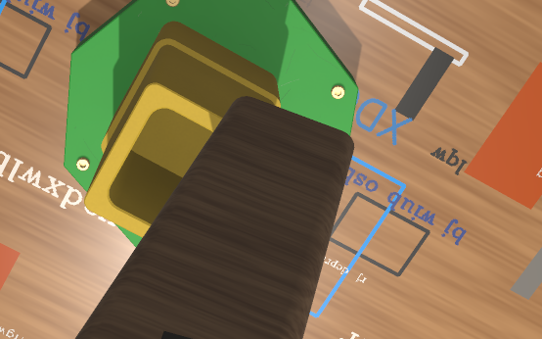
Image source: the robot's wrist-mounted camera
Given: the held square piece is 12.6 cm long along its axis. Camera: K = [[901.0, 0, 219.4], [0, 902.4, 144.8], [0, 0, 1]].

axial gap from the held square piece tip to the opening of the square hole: 22 mm
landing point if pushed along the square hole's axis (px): (273, 142)
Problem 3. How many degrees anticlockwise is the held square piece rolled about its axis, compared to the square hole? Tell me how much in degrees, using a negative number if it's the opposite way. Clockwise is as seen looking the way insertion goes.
+12
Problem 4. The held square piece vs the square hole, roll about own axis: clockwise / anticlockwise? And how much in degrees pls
anticlockwise, 12°
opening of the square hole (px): (181, 179)
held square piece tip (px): (277, 169)
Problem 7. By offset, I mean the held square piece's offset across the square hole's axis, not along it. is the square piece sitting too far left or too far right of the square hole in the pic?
too far right
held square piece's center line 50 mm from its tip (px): (234, 264)
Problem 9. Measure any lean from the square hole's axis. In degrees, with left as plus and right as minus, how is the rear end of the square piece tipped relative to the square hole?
+13°
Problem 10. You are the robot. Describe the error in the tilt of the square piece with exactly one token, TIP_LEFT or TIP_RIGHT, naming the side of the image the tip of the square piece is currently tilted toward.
TIP_RIGHT
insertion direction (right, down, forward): [0.02, -0.32, 0.95]
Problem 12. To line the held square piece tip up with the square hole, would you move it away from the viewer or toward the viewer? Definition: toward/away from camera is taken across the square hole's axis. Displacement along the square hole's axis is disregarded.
away
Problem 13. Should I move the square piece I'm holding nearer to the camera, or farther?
I should move it farther.
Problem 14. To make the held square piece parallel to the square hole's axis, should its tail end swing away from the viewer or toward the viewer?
toward
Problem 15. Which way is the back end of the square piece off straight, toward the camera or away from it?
Away from the camera, by 5°.
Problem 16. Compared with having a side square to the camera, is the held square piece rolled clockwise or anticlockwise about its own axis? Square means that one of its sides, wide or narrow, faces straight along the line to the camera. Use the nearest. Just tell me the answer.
anticlockwise
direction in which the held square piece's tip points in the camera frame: [0.24, -0.38, 0.90]
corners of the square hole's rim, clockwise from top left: (157, 102), (262, 159), (204, 252), (102, 200)
